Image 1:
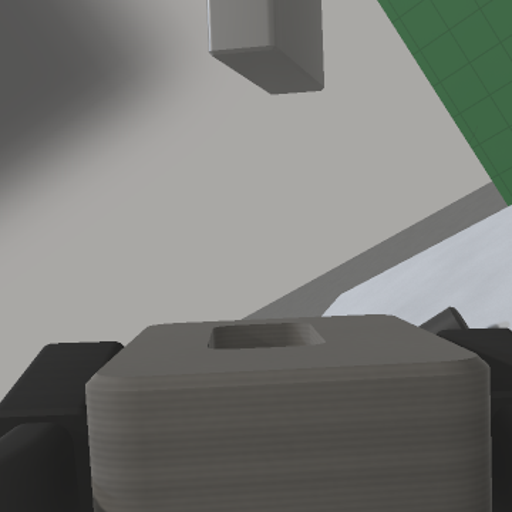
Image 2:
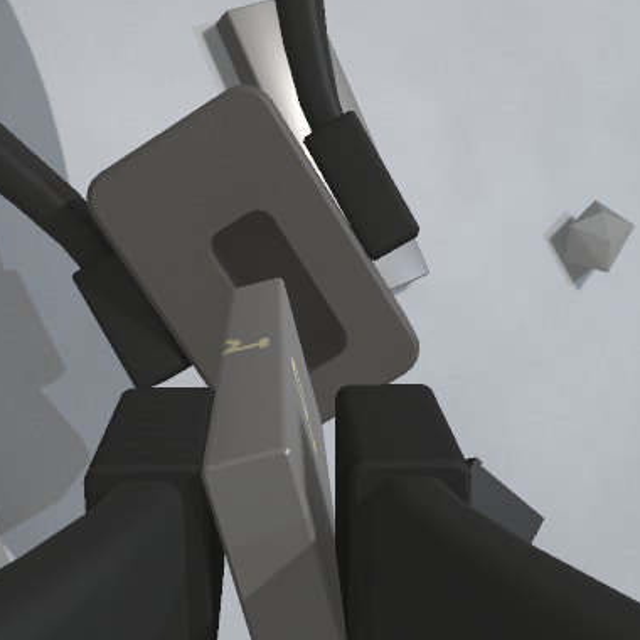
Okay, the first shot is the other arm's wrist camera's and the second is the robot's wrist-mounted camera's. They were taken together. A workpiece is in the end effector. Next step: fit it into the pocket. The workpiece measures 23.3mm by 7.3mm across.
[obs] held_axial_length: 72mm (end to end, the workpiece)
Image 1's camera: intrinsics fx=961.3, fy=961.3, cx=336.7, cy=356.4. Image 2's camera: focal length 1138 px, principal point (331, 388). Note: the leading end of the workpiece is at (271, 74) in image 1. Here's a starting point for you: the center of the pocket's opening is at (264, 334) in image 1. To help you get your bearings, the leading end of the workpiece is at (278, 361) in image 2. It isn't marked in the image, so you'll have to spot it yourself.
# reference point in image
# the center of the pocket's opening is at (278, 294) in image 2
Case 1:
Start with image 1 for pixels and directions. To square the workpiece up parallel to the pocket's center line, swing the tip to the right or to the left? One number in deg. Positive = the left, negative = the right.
0

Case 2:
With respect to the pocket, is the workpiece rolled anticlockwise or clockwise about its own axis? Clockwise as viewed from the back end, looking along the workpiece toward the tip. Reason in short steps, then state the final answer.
Across its tip, its midline runs from (241, 77) to (303, 72)
Matched to the pocket, that would run from (239, 75) to (303, 74)
So it's rolled about 18° clockwise
=> clockwise

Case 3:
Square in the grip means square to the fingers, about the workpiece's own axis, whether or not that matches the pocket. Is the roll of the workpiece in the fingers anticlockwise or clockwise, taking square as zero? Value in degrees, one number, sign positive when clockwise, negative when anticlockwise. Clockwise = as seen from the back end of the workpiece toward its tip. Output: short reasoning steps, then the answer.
Across its tip, its midline runs from (241, 77) to (303, 72)
Square in the fingers, that would run from (244, 78) to (300, 70)
So it's rolled about 14° anticlockwise
=> -14

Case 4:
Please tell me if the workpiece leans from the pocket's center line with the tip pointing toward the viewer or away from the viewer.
toward

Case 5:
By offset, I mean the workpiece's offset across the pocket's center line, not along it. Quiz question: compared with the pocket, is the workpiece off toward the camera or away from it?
Away from it

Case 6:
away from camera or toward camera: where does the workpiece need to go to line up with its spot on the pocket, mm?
toward camera, 4.2 mm

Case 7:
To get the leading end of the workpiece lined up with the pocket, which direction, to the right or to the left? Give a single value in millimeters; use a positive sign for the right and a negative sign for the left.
-2.2
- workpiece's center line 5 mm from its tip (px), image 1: (270, 29)
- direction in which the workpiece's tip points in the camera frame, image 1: [0.03, 1.00, 0.08]
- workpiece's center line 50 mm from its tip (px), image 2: (280, 489)
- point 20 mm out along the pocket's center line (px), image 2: (277, 316)
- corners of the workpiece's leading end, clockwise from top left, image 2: (231, 289), (282, 275), (323, 429), (274, 442)
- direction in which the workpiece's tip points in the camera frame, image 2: [-0.05, -0.28, 0.96]
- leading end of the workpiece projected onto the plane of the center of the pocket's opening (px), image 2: (280, 322)
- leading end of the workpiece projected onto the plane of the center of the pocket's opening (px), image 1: (282, 330)

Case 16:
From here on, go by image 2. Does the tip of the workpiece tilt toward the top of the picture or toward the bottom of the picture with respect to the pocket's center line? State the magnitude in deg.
up, 2 degrees

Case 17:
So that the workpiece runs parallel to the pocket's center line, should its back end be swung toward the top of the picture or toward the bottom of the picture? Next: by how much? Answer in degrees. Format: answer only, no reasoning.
up, 2 degrees

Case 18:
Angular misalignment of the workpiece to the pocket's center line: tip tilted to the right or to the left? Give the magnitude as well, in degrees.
left, 1 degree

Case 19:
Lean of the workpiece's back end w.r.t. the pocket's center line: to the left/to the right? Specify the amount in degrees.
right, 1 degree
